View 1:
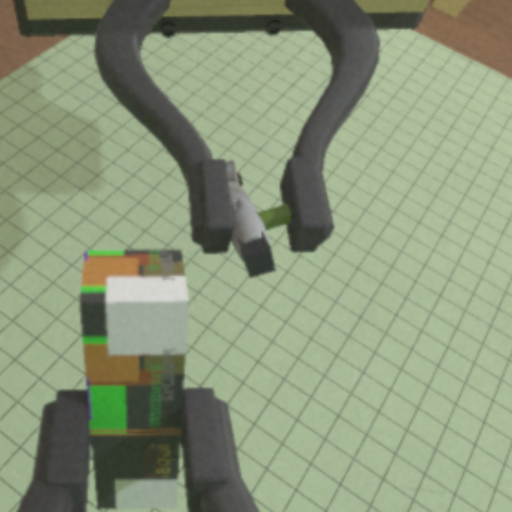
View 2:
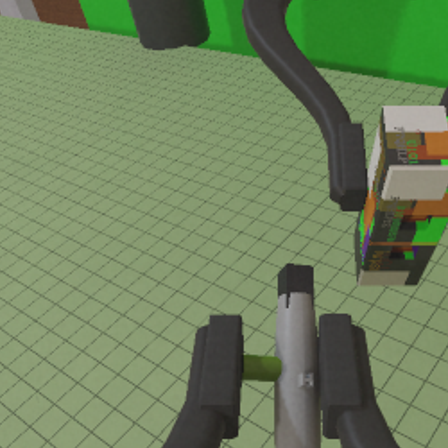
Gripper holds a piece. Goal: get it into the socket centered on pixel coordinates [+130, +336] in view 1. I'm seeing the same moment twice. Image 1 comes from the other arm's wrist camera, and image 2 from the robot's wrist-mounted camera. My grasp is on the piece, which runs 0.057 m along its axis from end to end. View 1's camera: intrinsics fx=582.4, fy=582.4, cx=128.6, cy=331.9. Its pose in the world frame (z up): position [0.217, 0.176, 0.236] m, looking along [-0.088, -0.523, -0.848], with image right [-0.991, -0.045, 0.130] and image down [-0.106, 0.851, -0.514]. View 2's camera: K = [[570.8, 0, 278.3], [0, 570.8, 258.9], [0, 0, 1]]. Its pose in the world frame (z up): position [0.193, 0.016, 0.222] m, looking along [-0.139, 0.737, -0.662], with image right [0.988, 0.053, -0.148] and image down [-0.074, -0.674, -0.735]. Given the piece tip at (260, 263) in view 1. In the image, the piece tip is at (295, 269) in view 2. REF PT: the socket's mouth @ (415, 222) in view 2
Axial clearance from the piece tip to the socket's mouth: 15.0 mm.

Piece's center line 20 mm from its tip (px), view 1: (244, 227)
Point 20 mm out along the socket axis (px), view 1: (130, 279)
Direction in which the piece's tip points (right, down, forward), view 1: [0.00, 0.53, -0.85]
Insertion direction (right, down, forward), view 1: [0.00, 0.63, -0.78]
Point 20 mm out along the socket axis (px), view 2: (426, 305)
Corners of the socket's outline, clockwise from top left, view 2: (403, 214), (433, 214), (426, 229), (398, 230)
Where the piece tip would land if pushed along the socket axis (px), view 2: (294, 206)
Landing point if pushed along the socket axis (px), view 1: (274, 306)
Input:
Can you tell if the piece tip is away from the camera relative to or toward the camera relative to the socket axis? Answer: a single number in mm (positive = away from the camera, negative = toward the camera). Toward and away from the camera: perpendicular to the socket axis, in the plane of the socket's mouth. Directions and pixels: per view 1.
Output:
-1.6
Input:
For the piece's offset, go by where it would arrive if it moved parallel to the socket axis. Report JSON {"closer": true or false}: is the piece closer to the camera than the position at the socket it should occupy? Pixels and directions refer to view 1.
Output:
{"closer": true}
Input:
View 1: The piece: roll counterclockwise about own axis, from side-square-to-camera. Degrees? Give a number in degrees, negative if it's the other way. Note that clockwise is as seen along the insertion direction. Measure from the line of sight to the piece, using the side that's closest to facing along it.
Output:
9
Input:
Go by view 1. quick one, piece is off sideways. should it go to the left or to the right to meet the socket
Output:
to the left
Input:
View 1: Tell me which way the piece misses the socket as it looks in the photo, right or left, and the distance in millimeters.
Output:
Right, 27.9 millimeters
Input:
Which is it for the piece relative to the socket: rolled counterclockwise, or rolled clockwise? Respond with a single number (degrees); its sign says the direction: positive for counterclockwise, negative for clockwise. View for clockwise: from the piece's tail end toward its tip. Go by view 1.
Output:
-17
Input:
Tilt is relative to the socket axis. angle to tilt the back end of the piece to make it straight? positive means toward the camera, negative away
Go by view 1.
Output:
+7°
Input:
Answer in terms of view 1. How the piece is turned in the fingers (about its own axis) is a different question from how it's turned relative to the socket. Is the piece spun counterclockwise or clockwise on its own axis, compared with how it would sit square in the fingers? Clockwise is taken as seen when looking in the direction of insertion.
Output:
Clockwise
